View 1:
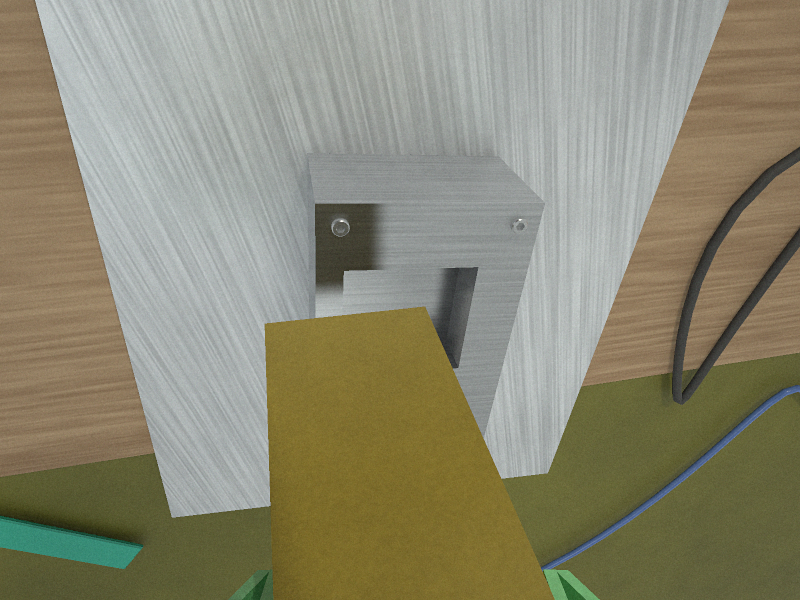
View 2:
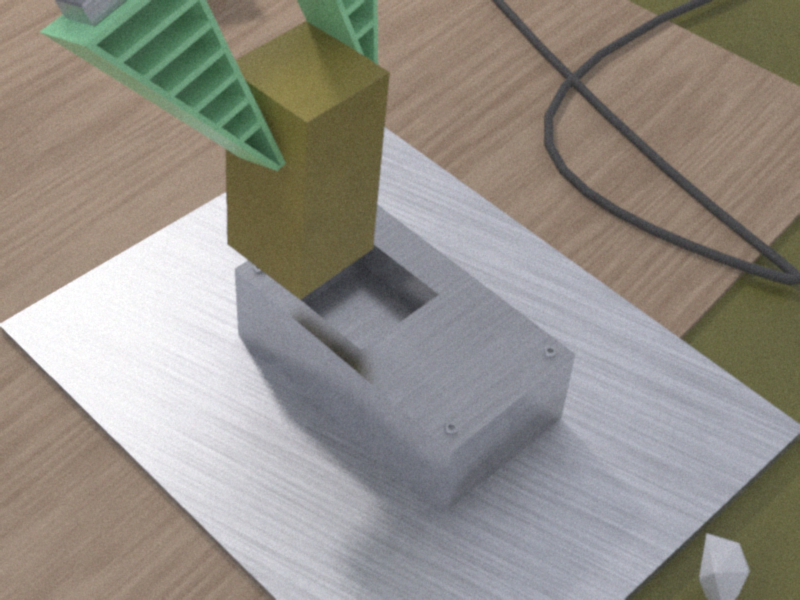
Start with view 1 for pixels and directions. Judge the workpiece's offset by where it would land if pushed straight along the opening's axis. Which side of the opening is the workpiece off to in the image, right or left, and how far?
Left, 15.6 mm

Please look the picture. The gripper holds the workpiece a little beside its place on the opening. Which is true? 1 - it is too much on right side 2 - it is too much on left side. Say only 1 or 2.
2

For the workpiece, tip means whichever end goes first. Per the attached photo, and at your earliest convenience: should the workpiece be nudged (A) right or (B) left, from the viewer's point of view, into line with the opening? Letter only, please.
A

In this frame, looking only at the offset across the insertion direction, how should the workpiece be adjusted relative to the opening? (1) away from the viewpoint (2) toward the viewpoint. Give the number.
1

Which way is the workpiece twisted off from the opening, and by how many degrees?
Counterclockwise, 3°

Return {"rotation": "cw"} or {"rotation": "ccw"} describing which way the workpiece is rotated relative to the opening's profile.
{"rotation": "ccw"}
